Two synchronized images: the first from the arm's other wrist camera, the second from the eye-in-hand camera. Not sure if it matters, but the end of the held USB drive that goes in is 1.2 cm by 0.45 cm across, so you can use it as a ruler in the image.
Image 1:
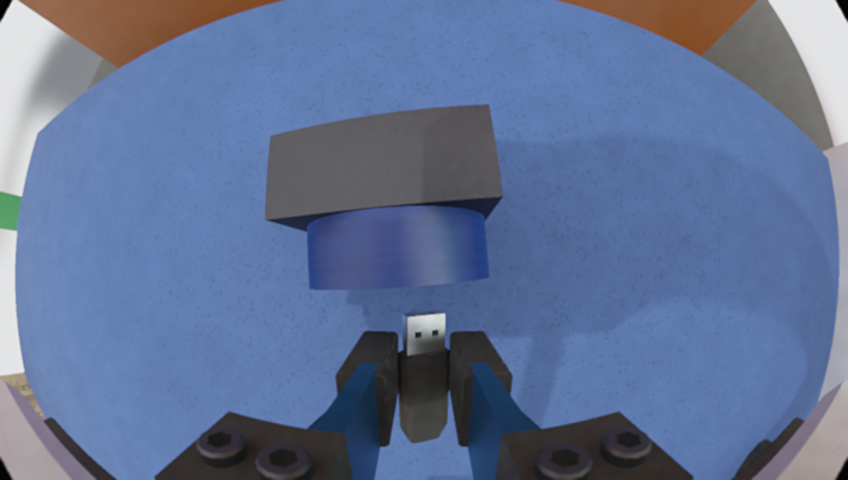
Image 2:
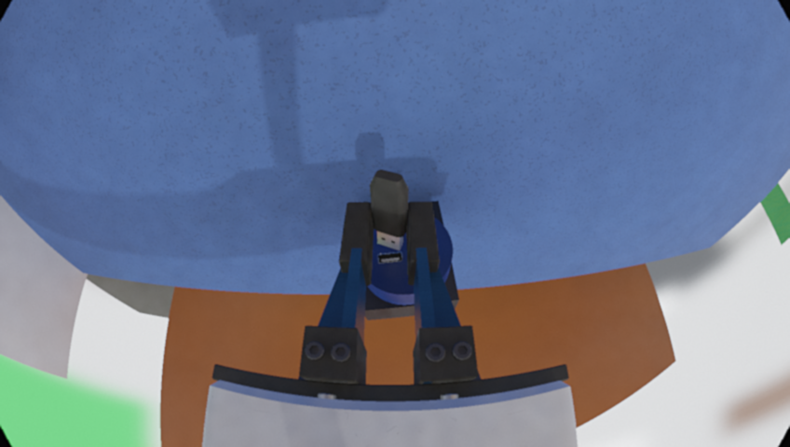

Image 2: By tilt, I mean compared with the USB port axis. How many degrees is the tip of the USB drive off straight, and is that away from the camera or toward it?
5°, toward the camera
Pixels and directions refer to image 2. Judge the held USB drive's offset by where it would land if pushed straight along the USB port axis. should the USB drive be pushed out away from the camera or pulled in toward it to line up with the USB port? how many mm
pulled in toward the camera, 3 mm
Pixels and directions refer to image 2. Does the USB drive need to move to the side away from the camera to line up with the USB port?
No
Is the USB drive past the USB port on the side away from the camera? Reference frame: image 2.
Yes
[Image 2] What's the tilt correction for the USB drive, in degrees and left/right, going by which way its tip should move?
5° right
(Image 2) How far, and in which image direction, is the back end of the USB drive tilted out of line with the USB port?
5° to the right
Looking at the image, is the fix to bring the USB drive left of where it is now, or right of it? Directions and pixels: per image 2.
The fix is to bring it left.
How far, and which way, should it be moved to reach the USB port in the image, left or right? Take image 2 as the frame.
1 mm left
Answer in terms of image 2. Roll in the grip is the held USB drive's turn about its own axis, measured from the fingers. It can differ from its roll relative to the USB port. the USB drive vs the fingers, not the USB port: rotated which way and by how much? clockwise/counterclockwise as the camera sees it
clockwise, 22°
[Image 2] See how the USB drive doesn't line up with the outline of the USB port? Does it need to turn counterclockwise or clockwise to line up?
counterclockwise
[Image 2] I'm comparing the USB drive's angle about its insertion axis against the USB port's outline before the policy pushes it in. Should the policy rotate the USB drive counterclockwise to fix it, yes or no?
Yes.
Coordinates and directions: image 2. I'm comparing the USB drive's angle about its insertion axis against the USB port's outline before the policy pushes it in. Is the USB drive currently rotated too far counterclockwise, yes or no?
No.
